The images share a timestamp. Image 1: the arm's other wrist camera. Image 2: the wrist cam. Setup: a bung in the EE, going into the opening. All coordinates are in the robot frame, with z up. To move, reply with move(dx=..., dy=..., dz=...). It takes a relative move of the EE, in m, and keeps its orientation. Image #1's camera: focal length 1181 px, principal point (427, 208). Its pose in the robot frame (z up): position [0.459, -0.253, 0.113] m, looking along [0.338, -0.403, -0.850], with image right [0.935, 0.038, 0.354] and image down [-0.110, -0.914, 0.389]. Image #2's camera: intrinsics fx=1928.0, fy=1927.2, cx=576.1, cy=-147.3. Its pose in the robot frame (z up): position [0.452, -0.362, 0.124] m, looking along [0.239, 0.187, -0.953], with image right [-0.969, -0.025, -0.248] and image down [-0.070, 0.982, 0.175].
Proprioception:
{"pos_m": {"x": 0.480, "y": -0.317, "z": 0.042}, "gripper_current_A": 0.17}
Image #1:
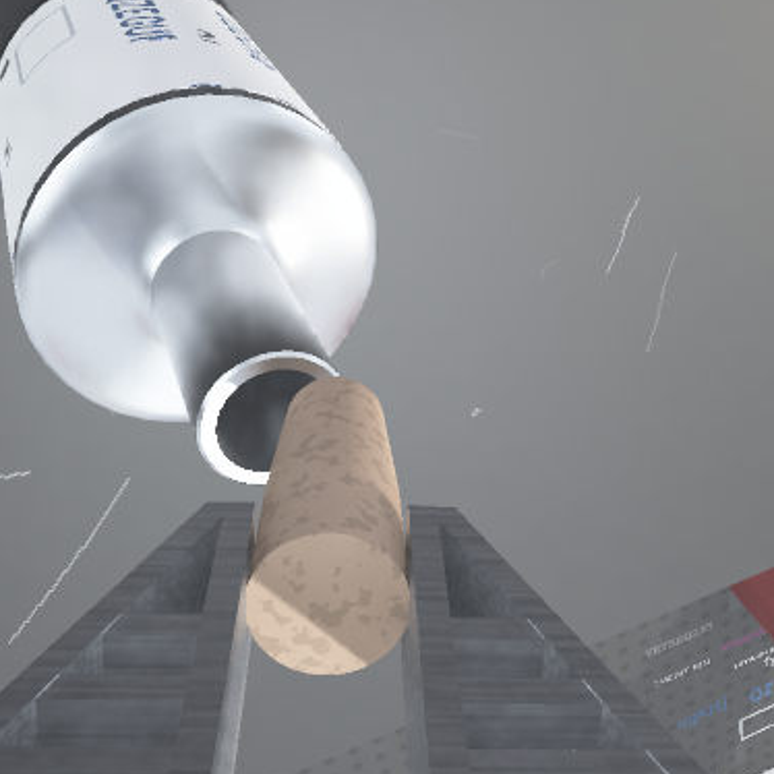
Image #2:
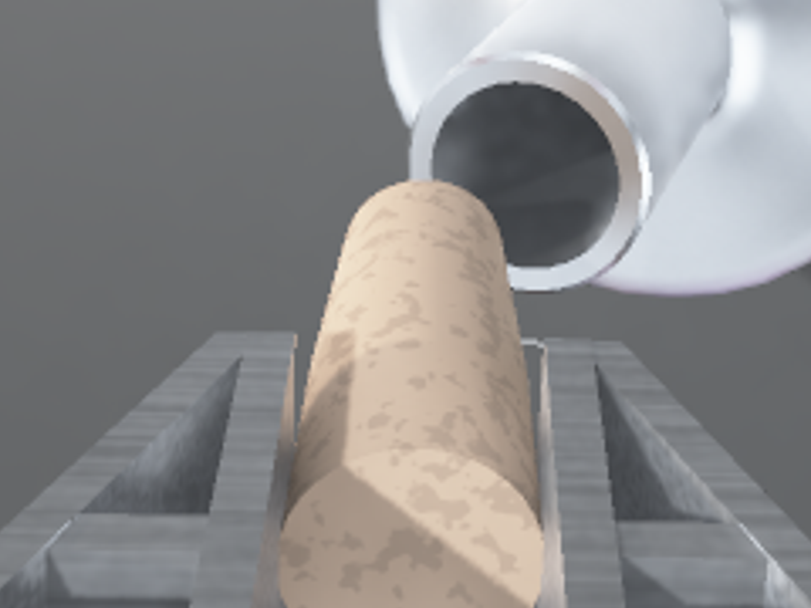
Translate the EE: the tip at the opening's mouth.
move(dx=-0.004, dy=-0.003, dz=-0.006)

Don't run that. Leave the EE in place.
move(dx=0.000, dy=0.000, dz=0.000)
